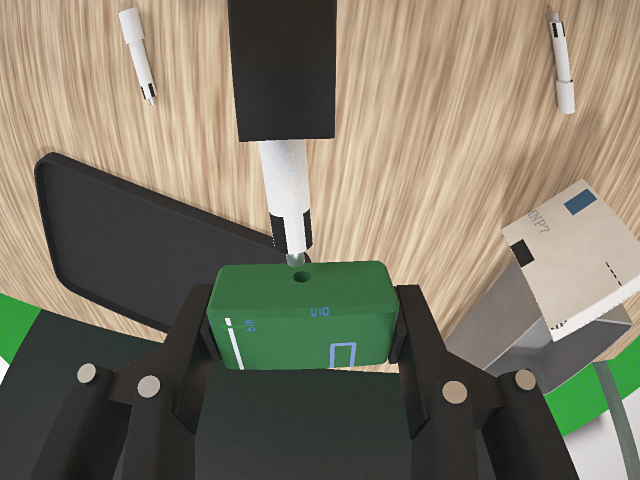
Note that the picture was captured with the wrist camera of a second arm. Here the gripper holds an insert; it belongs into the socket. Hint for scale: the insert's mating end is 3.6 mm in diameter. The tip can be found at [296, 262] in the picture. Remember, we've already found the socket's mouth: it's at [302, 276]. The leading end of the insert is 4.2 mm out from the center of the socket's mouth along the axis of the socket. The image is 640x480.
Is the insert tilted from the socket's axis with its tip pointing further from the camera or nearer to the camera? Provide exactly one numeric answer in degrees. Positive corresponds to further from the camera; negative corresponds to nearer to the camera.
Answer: 1
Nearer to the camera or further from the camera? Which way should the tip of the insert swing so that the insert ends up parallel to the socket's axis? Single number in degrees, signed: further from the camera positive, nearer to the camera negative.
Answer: -1
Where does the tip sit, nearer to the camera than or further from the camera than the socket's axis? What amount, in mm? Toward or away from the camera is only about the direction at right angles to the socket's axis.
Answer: Nearer, 0.5 mm
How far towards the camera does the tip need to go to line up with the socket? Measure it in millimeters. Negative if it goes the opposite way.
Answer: -0.5
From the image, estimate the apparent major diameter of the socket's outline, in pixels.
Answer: 18 px
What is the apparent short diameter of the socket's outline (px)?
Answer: 11 px
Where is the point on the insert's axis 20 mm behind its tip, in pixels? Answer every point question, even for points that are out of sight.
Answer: [284, 167]
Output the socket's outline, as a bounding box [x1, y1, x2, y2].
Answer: [292, 271, 311, 282]
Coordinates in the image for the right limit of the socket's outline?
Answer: [311, 276]
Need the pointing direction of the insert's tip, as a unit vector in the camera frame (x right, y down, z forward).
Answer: [0.06, 0.83, 0.55]
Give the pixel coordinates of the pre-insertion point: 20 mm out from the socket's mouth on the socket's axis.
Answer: [298, 187]
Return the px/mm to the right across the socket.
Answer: 4.8
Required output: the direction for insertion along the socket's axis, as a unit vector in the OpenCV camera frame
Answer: [0.00, 0.85, 0.53]
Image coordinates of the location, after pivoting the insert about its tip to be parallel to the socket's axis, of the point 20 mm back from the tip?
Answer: [291, 166]
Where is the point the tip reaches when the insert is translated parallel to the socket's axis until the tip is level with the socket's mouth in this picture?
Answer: [297, 278]
